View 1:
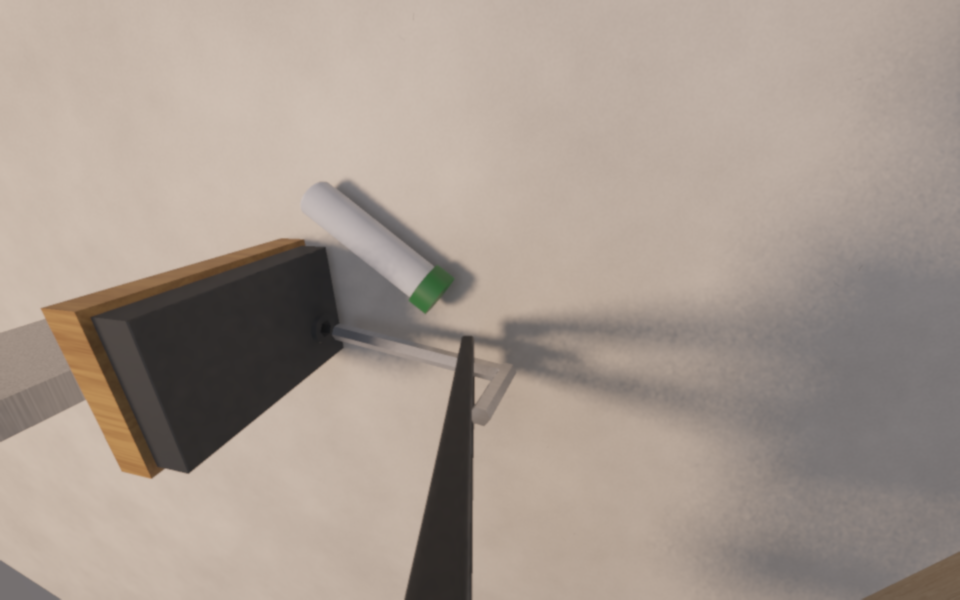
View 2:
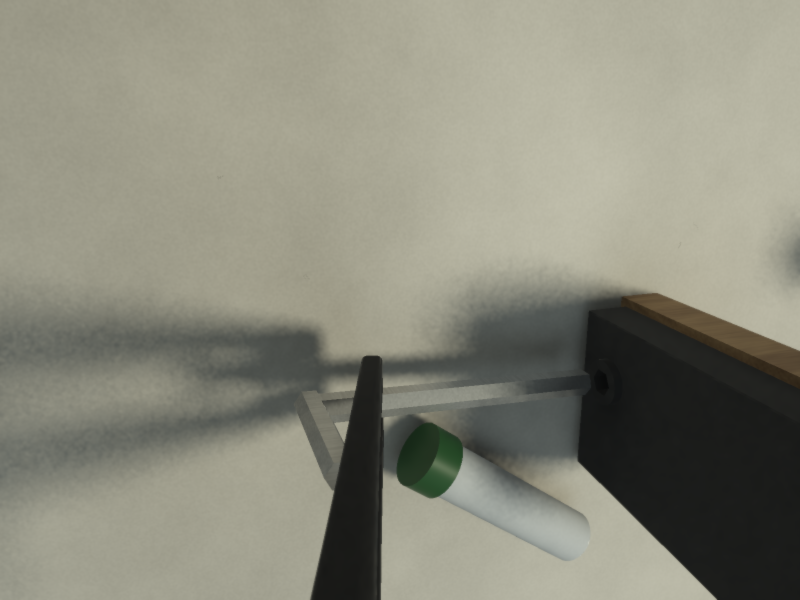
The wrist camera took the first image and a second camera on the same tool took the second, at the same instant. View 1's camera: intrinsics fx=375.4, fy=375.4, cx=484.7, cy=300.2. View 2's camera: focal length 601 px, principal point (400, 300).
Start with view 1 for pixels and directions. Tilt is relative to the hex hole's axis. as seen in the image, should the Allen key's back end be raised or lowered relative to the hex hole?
it should be raised.
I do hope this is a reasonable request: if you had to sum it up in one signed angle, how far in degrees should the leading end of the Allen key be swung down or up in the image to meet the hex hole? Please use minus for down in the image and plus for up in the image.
-7.1°
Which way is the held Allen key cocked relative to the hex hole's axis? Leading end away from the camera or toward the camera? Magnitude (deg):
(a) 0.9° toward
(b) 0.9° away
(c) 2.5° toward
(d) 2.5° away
d
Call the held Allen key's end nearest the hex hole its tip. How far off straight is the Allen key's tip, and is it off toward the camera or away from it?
2.5°, away from the camera
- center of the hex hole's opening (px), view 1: (325, 328)
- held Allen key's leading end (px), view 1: (336, 331)
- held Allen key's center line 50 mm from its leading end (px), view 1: (450, 360)
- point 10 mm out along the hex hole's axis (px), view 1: (347, 330)
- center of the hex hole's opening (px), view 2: (601, 382)
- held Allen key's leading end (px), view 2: (584, 381)
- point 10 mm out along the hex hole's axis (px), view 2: (566, 387)
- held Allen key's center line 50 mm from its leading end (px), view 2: (402, 400)
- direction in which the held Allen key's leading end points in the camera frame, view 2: [0.93, -0.04, 0.35]
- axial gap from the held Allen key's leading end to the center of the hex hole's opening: 4.8 mm
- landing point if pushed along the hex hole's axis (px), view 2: (600, 379)
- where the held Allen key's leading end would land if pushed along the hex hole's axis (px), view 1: (326, 330)
